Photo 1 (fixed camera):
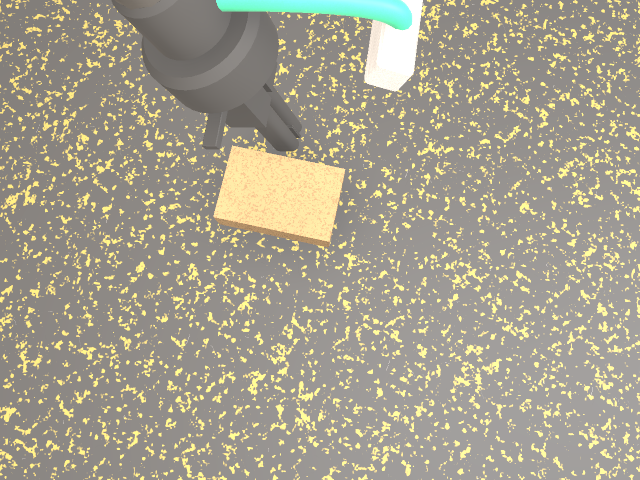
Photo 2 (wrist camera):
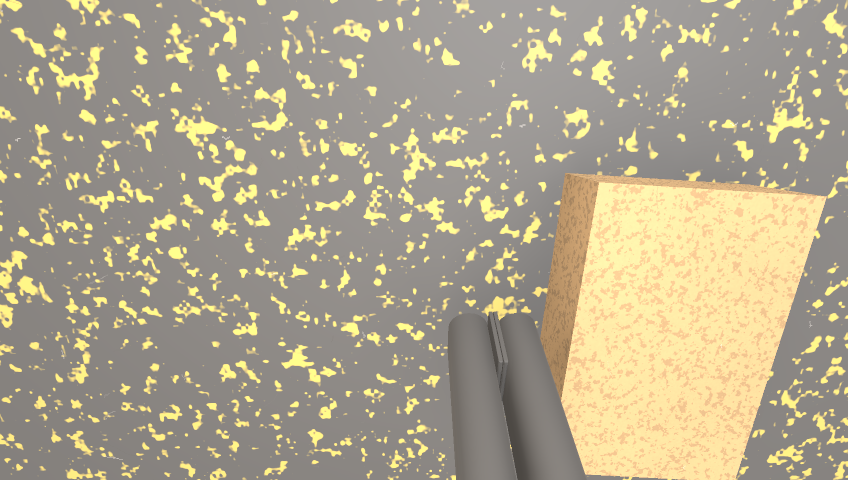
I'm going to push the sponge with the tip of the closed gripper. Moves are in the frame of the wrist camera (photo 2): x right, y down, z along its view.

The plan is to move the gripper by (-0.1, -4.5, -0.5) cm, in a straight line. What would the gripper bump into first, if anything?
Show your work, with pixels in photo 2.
Path of the gripper's tip: (489, 336) to (490, 195)
Height above the table: 1.5 cm to 0.8 cm
Nothing is in the way.
Answer: Nothing
